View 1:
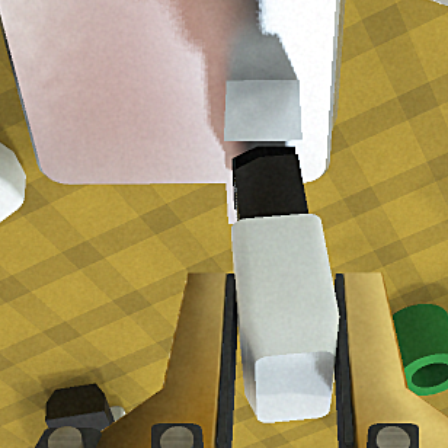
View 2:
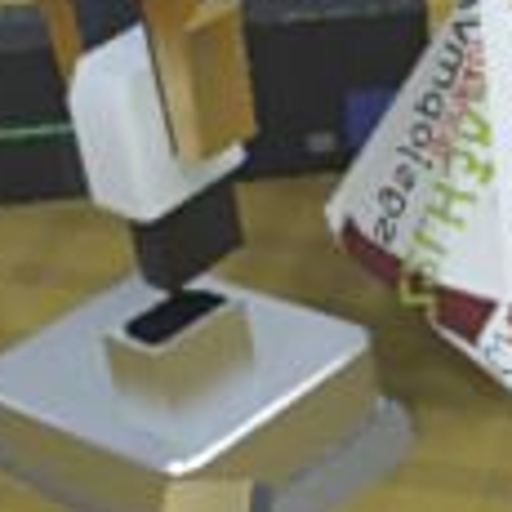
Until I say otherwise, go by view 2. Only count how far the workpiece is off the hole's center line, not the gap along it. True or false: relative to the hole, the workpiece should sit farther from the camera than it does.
False
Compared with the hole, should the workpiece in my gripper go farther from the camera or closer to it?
It should go closer to the camera.
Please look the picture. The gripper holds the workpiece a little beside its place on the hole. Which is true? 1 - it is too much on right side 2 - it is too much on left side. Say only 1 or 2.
1
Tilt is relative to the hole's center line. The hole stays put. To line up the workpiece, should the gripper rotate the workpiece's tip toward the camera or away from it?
Rotate the tip 6° toward the camera.
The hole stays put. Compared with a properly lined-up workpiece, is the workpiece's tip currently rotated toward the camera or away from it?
The tip is rotated 6° away from the camera.
